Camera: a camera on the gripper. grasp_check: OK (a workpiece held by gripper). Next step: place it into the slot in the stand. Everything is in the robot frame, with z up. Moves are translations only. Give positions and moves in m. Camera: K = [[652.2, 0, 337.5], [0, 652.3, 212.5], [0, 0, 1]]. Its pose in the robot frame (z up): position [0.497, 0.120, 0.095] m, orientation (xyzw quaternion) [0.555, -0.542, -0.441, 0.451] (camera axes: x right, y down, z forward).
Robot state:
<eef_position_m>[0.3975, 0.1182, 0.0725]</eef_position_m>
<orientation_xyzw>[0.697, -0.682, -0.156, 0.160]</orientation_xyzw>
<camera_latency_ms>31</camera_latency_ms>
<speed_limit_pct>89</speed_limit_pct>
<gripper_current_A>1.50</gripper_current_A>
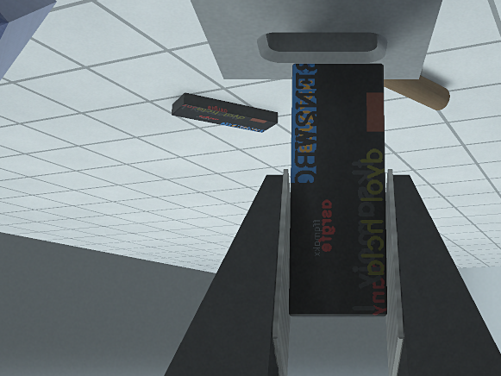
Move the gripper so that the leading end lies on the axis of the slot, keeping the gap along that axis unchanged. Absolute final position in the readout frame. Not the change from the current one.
[0.3983, 0.1207, 0.0725]
